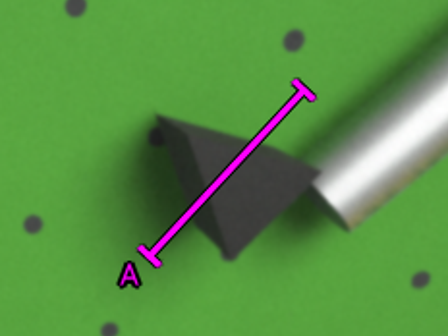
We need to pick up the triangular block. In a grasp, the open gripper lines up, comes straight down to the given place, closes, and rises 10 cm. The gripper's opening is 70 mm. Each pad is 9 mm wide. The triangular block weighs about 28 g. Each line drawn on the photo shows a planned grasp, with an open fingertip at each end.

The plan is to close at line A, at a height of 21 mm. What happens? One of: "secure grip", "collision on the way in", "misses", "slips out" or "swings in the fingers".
secure grip
